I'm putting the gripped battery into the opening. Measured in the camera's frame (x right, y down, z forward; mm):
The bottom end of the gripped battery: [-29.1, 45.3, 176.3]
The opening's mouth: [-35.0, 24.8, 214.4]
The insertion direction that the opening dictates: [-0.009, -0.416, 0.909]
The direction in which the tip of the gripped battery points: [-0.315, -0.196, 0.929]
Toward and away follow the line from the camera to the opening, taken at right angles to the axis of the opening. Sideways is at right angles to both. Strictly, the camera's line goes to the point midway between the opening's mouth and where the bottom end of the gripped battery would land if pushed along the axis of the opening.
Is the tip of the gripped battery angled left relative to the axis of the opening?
Yes

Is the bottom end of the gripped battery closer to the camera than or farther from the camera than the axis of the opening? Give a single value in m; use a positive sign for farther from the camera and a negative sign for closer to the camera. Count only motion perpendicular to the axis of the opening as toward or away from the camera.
+0.001

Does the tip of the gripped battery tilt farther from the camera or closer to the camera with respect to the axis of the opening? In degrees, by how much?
Farther, 17°

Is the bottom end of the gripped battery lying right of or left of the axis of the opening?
Right
